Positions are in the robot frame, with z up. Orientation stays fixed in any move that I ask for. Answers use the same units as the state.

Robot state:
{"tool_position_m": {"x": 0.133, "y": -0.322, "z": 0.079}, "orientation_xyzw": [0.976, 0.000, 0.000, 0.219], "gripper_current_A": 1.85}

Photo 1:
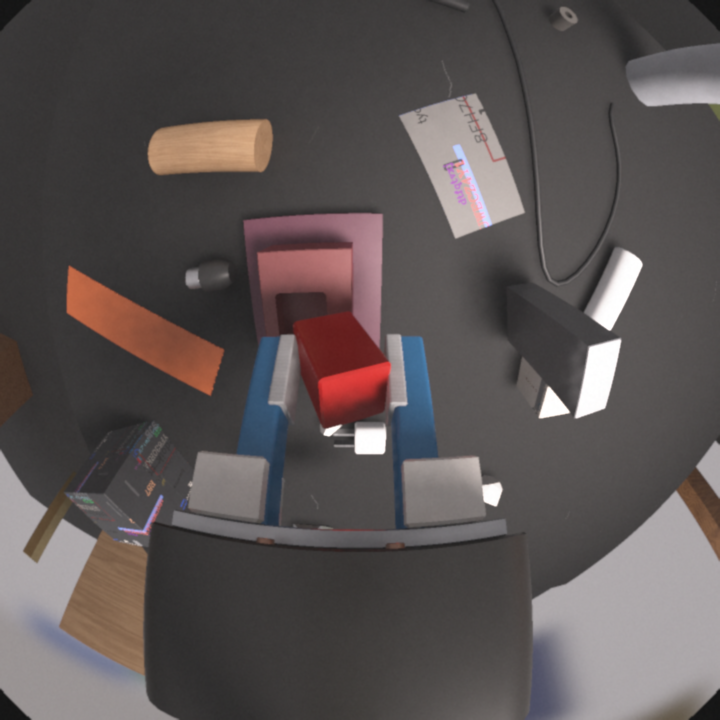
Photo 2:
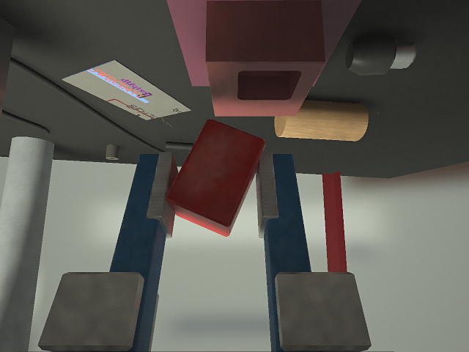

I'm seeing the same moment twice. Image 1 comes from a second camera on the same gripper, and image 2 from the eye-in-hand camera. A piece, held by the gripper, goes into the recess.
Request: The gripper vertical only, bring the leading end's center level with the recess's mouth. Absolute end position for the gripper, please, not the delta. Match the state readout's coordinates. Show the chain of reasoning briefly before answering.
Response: Now at {"x": 0.133, "y": -0.322, "z": 0.079}
Move by {"x": 0.000, "y": 0.000, "z": -0.028}
x: 0.133 + 0.000 = 0.133
y: -0.322 + 0.000 = -0.322
z: 0.079 - 0.028 = 0.051
Final answer: {"x": 0.133, "y": -0.322, "z": 0.051}
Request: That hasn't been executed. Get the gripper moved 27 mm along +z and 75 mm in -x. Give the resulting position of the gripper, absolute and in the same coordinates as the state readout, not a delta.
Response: {"x": 0.058, "y": -0.322, "z": 0.106}
